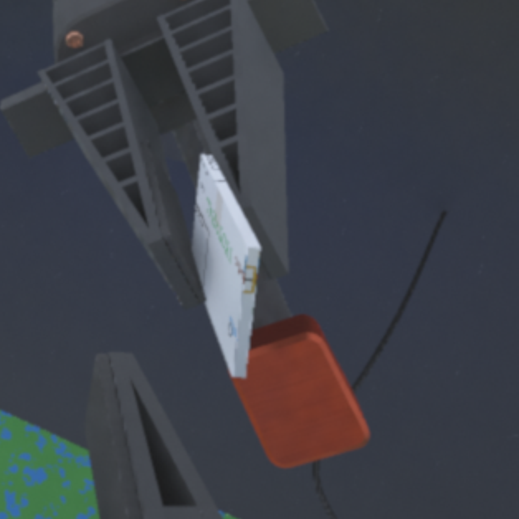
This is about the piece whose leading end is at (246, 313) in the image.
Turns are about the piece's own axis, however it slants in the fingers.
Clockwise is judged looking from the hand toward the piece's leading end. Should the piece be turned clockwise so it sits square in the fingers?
yes
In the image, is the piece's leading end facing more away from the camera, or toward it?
toward
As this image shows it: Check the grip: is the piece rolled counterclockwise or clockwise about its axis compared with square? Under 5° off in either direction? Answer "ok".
clockwise
